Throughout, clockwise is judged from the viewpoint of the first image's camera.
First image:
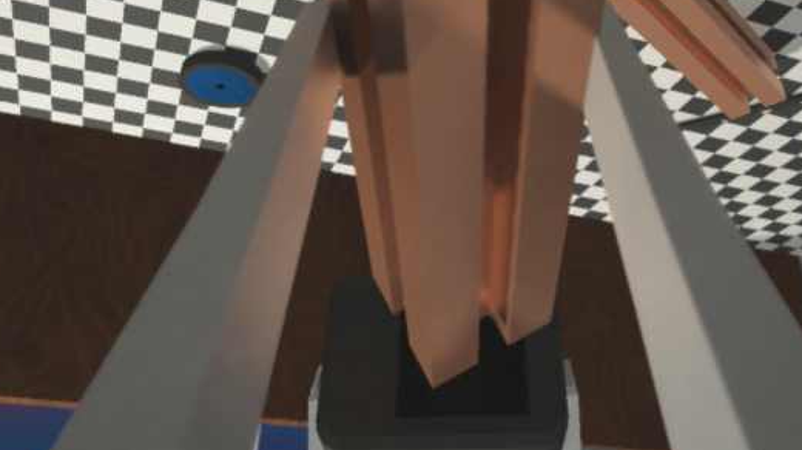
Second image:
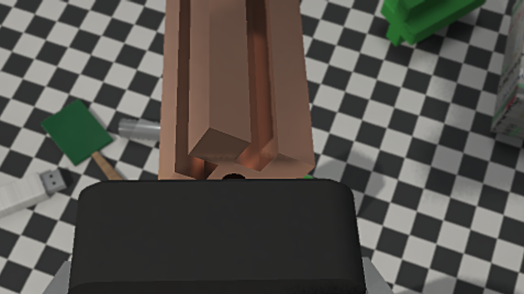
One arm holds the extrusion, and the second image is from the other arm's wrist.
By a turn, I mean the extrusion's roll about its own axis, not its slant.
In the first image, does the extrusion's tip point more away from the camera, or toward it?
Away

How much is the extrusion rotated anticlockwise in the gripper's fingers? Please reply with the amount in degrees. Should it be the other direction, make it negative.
+29
